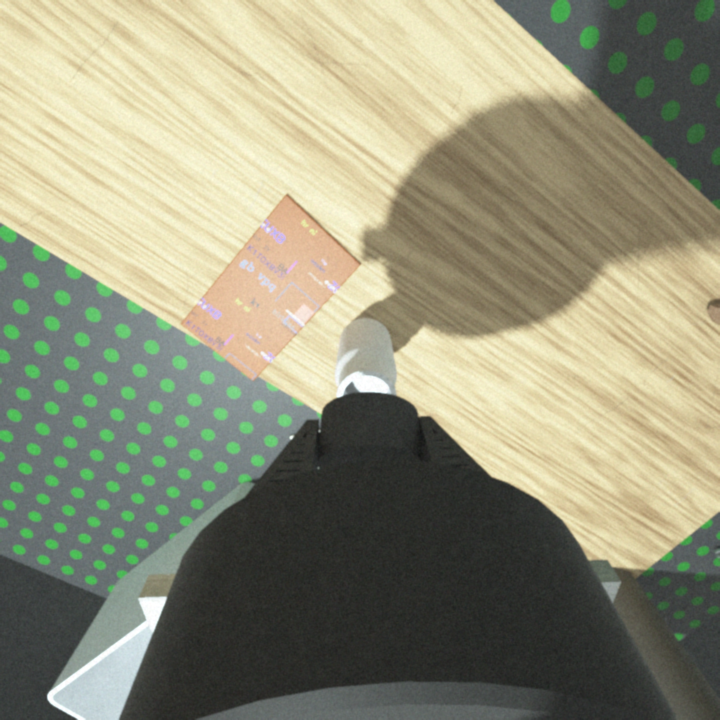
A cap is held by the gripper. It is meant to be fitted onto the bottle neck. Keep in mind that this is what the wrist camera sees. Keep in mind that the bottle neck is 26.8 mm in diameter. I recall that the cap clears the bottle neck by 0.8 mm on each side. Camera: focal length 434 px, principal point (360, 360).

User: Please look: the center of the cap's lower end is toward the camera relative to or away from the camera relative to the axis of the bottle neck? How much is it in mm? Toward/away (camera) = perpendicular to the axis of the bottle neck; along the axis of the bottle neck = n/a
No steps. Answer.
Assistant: toward, 17 mm

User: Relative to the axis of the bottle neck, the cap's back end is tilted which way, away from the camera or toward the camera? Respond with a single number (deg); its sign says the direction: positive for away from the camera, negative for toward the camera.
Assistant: 34
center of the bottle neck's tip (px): (366, 398)
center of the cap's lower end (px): (369, 415)
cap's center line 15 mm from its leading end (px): (369, 458)
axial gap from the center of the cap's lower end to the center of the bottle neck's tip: 46 mm
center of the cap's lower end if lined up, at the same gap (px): (368, 458)
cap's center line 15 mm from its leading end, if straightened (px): (370, 439)
